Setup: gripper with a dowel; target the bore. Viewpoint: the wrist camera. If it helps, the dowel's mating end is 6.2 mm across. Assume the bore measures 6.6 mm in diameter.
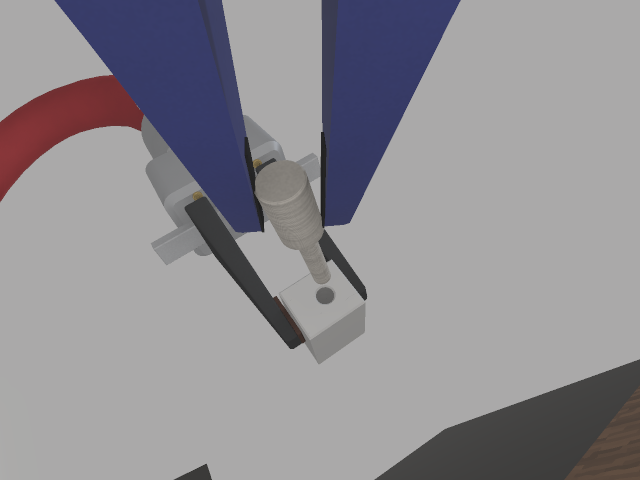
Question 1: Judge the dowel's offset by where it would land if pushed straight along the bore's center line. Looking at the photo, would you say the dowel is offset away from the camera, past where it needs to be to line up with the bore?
Yes

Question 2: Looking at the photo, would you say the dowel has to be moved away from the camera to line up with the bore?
No

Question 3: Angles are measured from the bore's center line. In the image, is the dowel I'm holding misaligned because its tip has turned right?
Yes

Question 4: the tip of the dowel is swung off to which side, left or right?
right

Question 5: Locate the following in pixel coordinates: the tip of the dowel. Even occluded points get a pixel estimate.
[322, 276]

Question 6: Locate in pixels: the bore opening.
[324, 295]

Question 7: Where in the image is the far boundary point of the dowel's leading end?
[320, 268]

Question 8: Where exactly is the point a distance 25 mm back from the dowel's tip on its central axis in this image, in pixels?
[306, 240]

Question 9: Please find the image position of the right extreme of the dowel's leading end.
[330, 273]

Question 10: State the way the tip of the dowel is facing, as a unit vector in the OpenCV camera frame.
[0.19, 0.48, 0.86]

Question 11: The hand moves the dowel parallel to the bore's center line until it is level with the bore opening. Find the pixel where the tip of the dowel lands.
[324, 288]

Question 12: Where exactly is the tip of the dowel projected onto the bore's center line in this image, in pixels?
[322, 283]

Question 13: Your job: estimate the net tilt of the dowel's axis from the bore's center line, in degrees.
6.0°
